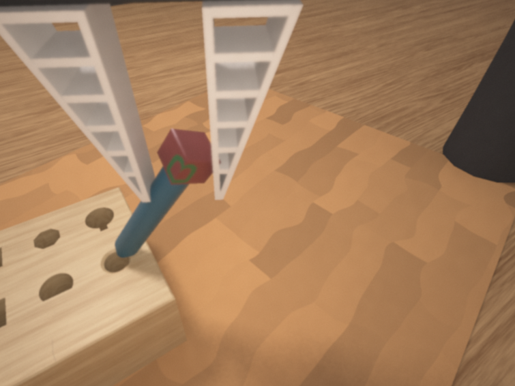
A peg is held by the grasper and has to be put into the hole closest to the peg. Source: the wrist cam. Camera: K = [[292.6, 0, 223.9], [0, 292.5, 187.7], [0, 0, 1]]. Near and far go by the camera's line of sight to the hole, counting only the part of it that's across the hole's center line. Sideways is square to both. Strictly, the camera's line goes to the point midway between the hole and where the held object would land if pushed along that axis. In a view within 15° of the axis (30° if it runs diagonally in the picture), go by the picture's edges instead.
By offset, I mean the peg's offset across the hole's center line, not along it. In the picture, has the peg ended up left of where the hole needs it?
No
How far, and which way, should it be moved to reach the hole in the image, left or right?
4.3 mm left
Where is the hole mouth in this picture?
(115, 260)
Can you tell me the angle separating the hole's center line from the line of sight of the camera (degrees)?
38°
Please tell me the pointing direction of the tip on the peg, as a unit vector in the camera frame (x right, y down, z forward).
[-0.53, 0.59, 0.61]
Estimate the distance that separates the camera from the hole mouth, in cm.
16.0 cm
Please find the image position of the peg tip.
(122, 252)
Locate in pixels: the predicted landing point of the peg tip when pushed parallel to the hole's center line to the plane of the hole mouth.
(123, 254)
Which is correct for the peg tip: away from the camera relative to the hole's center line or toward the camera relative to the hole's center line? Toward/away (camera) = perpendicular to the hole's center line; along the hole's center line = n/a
away
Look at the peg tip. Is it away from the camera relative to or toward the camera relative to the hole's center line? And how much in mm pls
away, 1.3 mm
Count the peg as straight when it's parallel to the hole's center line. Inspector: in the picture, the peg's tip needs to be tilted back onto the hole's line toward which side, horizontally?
Right
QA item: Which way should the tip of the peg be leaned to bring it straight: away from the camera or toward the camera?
The tip should be leaned 22° toward the camera.
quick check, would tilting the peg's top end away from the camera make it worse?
no
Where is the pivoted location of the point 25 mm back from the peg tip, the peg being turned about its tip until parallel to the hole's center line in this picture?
(108, 219)
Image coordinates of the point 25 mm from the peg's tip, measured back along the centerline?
(140, 226)
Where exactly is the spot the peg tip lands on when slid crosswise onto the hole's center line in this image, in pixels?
(114, 258)
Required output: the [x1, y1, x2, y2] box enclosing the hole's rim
[103, 249, 128, 270]
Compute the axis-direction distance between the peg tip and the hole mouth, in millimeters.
1.9 mm
